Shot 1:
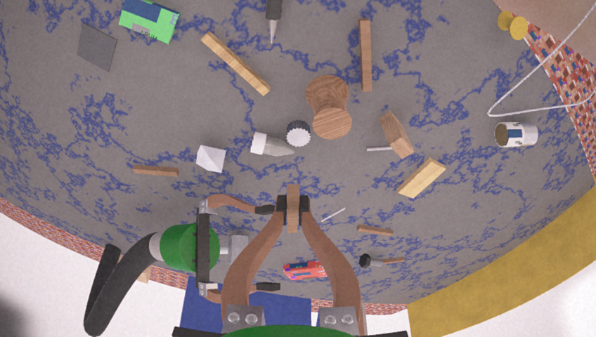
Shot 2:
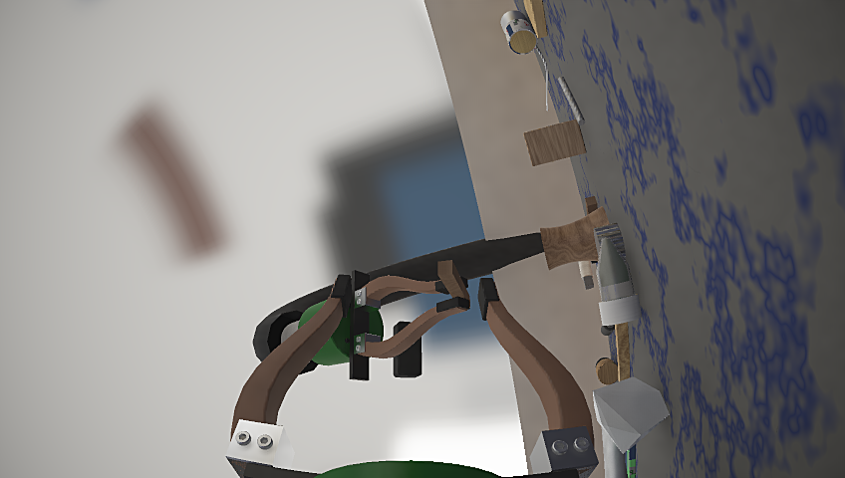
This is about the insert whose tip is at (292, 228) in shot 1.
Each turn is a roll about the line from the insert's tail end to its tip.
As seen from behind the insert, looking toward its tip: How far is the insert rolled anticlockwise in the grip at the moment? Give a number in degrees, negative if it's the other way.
2.3
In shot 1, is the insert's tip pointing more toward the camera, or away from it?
away
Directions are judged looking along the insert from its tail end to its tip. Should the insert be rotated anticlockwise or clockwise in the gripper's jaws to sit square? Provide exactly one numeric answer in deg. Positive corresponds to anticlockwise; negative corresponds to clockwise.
-2.3
